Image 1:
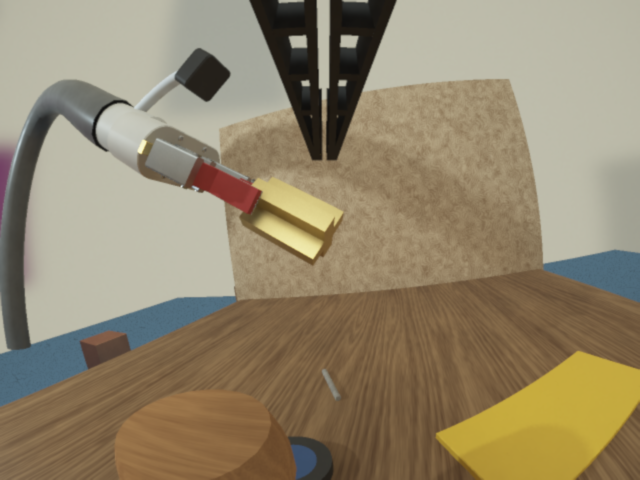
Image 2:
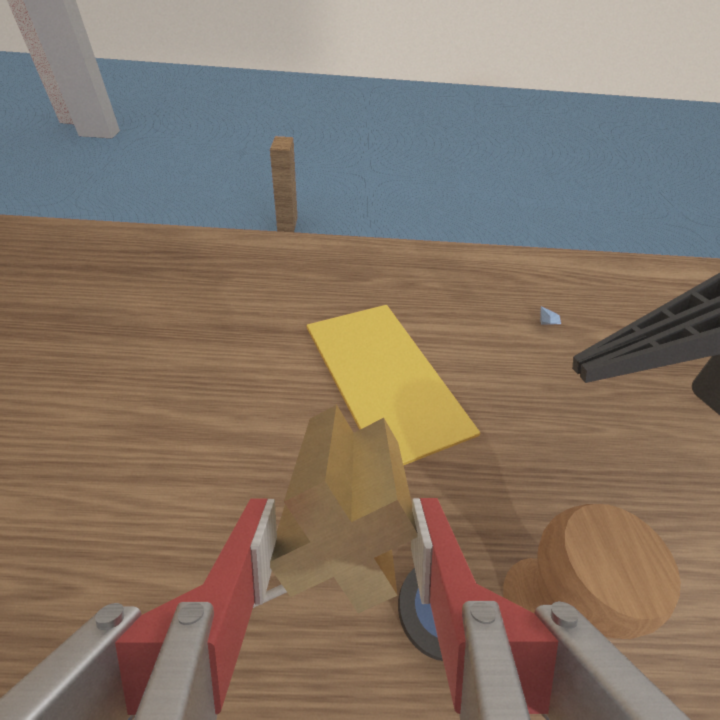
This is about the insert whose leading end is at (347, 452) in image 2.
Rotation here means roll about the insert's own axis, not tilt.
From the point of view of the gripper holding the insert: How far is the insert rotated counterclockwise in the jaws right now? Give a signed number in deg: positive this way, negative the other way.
29
